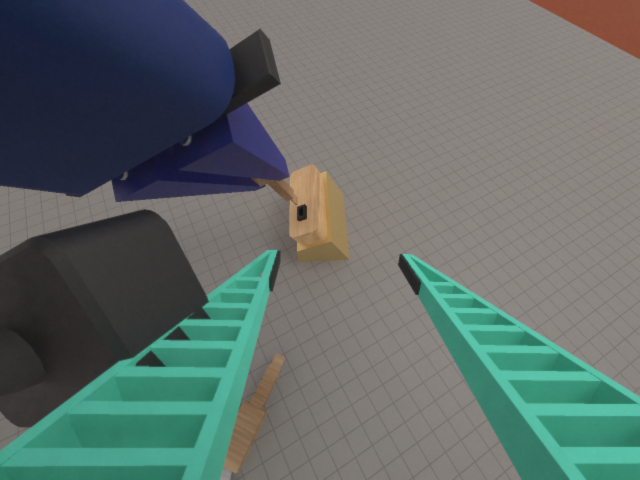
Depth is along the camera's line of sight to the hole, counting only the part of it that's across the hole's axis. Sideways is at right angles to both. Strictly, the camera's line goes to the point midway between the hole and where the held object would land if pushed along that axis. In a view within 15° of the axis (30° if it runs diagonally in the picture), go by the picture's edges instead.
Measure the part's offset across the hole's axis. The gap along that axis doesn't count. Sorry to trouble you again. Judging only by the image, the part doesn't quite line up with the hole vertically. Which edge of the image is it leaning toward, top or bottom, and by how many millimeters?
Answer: Top, 3 mm
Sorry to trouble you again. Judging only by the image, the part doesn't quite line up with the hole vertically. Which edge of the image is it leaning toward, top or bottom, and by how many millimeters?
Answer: Top, 3 mm
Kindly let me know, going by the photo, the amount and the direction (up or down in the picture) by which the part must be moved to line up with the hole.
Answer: Down, 3 mm
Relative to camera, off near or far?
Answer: Far
